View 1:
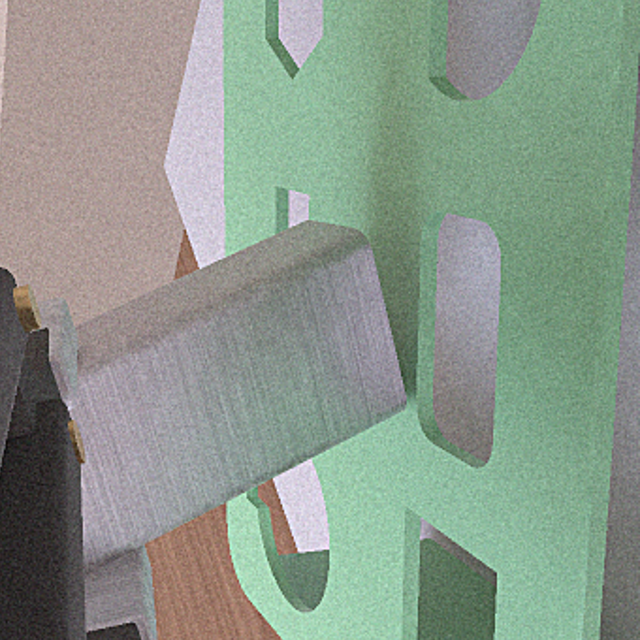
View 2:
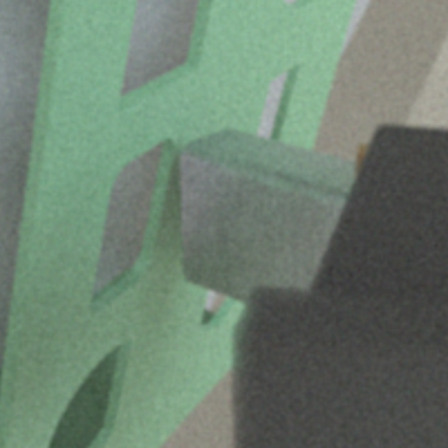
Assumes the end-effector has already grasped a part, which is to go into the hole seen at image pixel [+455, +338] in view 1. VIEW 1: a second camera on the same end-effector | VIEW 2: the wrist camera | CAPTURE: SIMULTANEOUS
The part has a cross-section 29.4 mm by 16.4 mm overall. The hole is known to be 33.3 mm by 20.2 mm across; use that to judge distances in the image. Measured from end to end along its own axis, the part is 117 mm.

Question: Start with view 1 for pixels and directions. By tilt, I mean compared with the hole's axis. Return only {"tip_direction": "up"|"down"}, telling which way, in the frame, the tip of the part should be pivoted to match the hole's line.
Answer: {"tip_direction": "down"}

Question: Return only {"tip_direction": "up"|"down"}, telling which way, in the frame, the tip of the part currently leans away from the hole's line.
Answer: {"tip_direction": "up"}

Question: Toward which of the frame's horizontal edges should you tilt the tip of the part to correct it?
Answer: Toward the bottom edge

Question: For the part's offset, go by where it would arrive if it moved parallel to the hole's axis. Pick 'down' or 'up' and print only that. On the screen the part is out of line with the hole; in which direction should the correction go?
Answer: down

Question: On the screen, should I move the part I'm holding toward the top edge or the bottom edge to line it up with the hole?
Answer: bottom

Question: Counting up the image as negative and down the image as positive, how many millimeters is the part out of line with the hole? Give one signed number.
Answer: -4.5 mm

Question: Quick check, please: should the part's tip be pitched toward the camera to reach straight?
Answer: Yes

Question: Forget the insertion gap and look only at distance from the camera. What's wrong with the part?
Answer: Too far from the camera.

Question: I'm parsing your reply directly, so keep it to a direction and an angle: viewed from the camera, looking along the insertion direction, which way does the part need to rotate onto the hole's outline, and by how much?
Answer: counterclockwise 2°

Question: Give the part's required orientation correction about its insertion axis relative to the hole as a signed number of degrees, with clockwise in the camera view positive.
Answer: -2°
